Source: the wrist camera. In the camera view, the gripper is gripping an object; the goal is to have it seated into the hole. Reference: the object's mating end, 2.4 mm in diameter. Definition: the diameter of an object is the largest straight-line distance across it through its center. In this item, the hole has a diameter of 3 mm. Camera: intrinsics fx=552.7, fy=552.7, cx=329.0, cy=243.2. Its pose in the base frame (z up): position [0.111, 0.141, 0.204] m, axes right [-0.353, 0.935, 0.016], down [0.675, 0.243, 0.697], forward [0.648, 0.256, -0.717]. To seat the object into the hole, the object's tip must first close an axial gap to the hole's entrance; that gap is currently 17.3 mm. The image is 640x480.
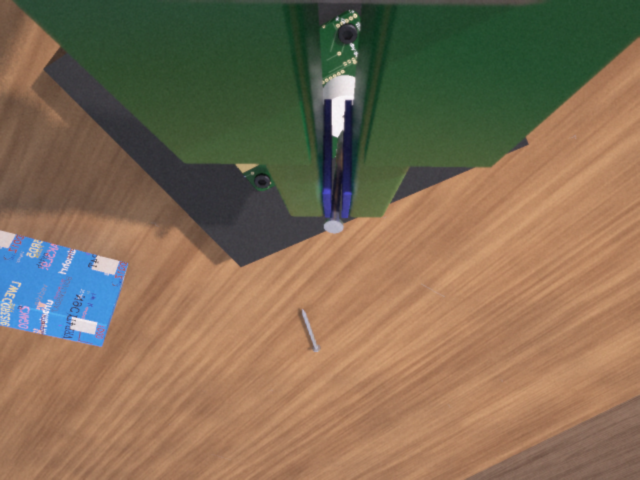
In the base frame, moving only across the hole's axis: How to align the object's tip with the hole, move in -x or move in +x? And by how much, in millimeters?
+x, 5.4 mm
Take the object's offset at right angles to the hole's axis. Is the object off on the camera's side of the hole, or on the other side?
the camera's side
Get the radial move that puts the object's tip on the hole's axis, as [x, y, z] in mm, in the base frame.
[5.4, 3.9, 0.0]
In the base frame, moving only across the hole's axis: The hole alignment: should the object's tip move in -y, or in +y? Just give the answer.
+y
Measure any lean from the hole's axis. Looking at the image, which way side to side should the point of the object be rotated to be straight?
Left
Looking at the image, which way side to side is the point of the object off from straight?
Right
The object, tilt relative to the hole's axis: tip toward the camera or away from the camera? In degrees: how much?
Toward, 7°
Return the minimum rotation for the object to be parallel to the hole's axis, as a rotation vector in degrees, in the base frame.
[-2, -9, 0]
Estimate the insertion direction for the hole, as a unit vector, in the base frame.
[0.00, 0.00, -1.00]
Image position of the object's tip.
[342, 129]
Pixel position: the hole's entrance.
[345, 118]
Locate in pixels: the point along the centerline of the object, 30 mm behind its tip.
[336, 200]
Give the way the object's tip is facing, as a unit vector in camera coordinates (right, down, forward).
[0.07, -0.78, 0.62]
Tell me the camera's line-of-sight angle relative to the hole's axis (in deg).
31°
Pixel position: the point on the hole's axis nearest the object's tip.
[347, 147]
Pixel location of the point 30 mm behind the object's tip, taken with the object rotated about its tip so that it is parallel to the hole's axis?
[346, 190]
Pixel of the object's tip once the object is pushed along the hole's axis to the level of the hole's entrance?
[340, 101]
